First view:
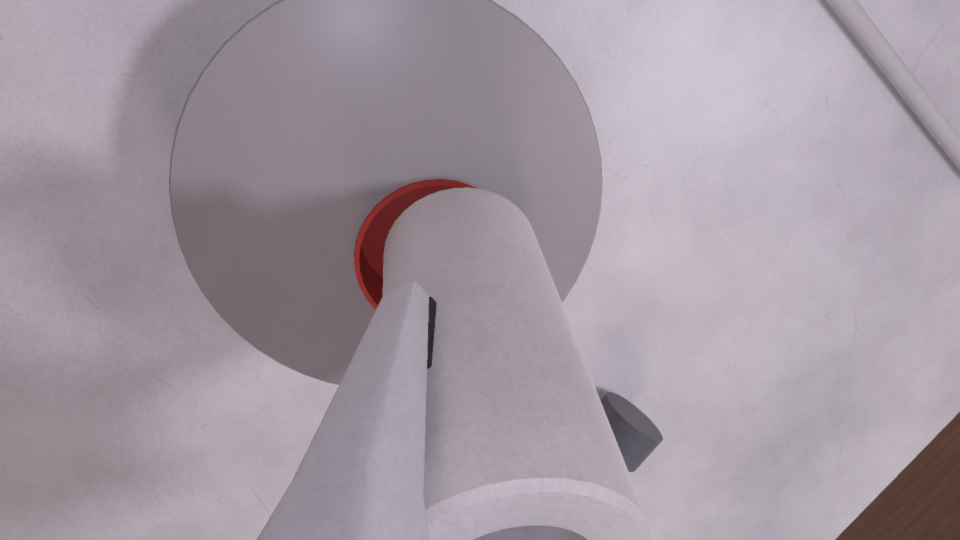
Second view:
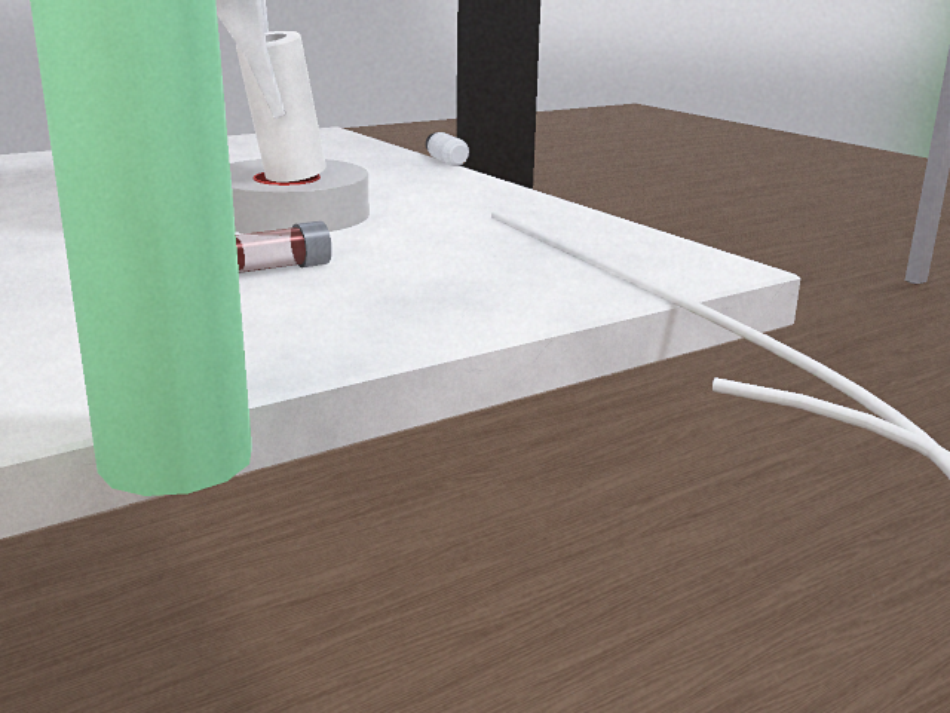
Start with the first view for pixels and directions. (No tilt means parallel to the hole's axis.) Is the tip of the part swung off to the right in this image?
Yes.
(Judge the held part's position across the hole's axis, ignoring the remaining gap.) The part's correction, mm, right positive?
-5.7 mm
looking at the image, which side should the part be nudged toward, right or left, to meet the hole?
left
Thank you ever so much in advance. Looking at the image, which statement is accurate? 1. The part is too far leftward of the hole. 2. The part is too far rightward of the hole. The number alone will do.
2
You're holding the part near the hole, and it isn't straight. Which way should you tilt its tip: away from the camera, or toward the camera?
away
